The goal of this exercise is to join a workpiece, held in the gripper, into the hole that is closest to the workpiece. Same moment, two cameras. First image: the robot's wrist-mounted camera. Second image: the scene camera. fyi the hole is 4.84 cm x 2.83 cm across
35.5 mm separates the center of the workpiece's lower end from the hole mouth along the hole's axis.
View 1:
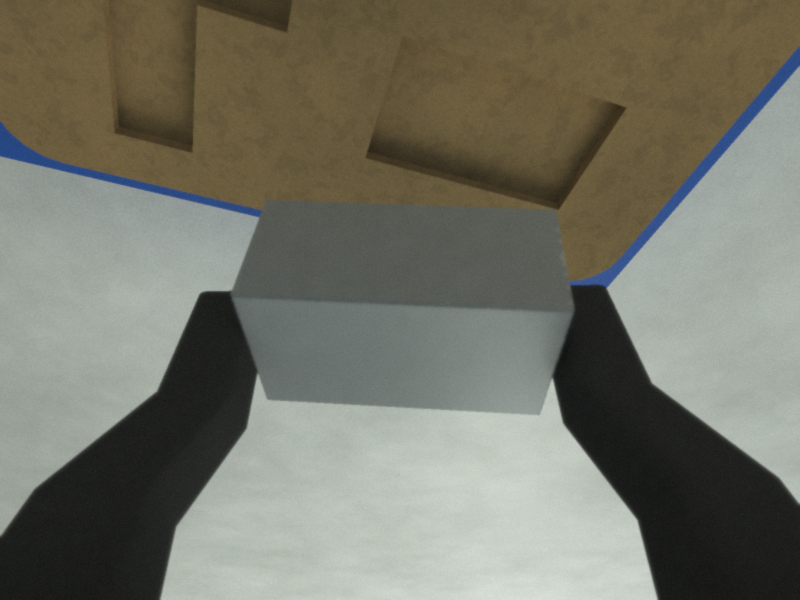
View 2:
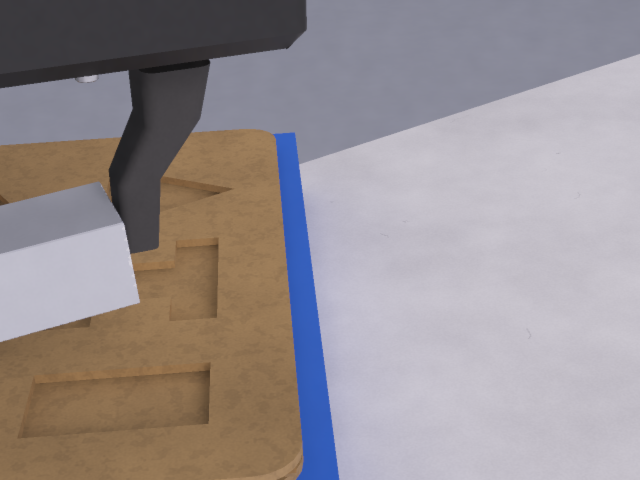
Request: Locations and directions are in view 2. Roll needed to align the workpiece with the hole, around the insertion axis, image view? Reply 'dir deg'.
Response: cw 18

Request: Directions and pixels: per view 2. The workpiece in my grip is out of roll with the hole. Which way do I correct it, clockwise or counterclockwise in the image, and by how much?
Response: Clockwise, by 18°.

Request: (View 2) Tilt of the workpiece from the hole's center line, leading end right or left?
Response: Right

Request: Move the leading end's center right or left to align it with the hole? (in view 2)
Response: Right

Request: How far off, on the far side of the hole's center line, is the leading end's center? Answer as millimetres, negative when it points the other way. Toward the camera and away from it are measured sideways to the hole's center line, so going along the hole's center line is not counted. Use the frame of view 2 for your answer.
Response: -5.8

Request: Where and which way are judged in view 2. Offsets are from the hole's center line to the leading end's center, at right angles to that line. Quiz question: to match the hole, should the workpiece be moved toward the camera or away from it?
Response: Away from it
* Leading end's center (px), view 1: (409, 263)
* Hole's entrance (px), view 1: (490, 133)
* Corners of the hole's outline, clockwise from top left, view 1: (402, 35), (627, 107), (558, 209), (365, 158)
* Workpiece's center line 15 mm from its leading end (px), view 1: (403, 327)
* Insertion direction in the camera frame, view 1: [0.02, -0.75, 0.66]
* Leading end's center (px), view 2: (33, 305)
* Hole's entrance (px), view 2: (118, 398)
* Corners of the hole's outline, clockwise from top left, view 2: (34, 375), (210, 362), (208, 423), (17, 438)
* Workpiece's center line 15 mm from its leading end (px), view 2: (19, 250)
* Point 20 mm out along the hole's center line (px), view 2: (108, 334)
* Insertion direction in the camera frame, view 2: [0.04, 0.88, 0.46]
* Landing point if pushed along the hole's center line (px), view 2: (55, 423)
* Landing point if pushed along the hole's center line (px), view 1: (410, 149)

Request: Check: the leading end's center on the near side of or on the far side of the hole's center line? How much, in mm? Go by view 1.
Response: 2.0 mm to the far side

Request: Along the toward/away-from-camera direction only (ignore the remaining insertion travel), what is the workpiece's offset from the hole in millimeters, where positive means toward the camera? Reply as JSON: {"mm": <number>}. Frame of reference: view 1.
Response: {"mm": -2.0}
